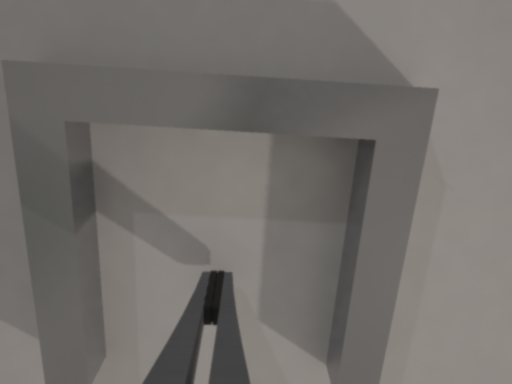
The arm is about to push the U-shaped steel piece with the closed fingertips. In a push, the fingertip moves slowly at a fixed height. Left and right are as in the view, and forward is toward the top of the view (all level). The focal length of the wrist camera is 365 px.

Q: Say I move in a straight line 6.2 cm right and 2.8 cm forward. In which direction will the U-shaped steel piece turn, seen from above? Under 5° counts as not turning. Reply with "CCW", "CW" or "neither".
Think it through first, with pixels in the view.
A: The push goes from (217, 278) to (403, 202).
In the view, it goes mostly right.
The center of mass is at (221, 207). Projected to the push's height, it's at (222, 203).
The push's line passes below the center of mass.
Pushing right, below the center of mass, turns it counterclockwise.
Answer: CCW
